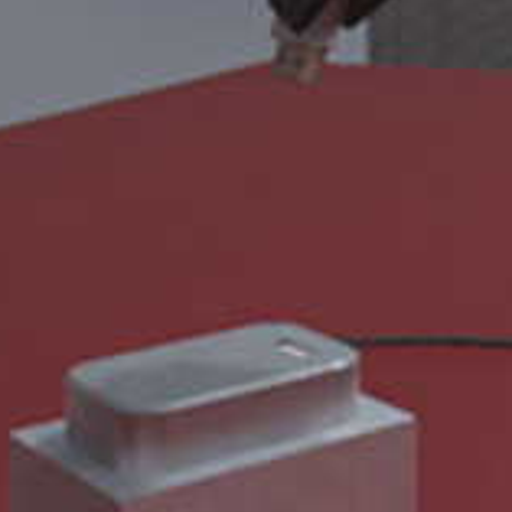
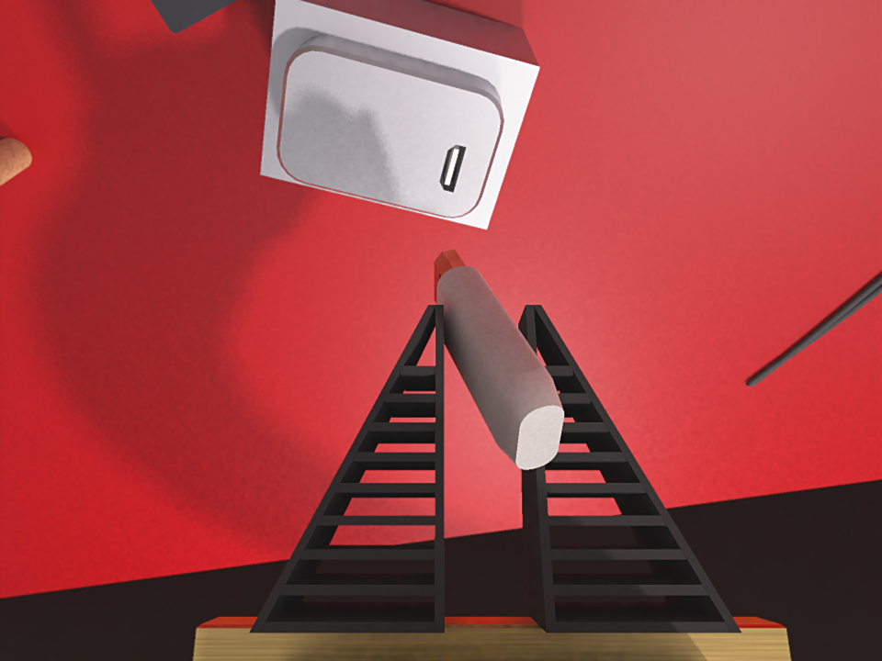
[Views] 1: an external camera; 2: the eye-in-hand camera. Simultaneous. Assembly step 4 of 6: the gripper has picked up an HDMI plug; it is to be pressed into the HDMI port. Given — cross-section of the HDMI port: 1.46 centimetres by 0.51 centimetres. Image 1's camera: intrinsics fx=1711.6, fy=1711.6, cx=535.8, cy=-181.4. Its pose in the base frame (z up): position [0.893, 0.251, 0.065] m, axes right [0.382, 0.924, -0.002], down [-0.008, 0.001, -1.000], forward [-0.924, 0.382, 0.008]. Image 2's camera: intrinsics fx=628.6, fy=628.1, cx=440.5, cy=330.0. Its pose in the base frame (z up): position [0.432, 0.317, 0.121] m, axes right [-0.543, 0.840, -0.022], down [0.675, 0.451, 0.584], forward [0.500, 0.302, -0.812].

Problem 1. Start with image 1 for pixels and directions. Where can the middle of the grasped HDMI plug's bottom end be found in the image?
(290, 81)

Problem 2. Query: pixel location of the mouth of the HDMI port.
(295, 347)

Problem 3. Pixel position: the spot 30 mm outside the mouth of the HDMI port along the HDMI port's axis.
(295, 222)

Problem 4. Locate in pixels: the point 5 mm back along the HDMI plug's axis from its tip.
(296, 60)

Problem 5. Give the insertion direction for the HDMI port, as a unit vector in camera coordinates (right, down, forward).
[0.00, 1.00, -0.01]

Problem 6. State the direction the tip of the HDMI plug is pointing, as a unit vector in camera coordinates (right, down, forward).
[-0.22, 0.94, -0.26]

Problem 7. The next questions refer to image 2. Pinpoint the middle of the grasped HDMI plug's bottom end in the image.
(443, 278)

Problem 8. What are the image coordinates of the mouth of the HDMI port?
(451, 168)

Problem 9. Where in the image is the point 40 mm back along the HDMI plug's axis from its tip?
(519, 405)

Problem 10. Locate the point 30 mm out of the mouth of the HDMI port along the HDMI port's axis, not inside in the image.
(450, 211)

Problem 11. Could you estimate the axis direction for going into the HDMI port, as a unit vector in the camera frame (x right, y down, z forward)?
[0.02, -0.58, 0.81]

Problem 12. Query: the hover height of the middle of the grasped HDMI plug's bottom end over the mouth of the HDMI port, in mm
63.9 mm

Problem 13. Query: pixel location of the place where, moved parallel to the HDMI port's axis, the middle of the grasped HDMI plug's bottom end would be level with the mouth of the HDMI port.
(447, 167)

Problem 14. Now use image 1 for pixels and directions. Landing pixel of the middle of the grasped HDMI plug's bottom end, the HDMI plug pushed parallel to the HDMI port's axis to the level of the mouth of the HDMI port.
(291, 348)

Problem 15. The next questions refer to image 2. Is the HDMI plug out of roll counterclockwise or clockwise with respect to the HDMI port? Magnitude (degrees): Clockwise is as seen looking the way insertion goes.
counterclockwise, 14°

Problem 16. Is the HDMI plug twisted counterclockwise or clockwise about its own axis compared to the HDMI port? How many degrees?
counterclockwise, 14°

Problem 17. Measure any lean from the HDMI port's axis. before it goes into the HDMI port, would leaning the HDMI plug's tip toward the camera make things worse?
yes

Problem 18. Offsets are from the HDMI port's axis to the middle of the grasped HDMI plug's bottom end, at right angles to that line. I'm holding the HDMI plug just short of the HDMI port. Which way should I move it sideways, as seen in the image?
Right.

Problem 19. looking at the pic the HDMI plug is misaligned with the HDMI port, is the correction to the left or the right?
to the right

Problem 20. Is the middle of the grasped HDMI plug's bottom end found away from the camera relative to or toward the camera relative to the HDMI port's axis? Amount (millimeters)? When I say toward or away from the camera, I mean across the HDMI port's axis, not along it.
toward, 0.3 mm

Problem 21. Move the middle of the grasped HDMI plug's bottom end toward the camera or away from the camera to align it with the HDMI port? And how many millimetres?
away, 0.3 mm

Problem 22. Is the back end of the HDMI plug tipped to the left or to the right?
right

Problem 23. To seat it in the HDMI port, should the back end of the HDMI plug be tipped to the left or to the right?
left

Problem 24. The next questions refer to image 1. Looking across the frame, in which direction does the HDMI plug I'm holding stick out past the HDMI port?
To the left.

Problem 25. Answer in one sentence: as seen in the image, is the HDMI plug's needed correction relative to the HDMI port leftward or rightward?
Its needed correction is rightward.
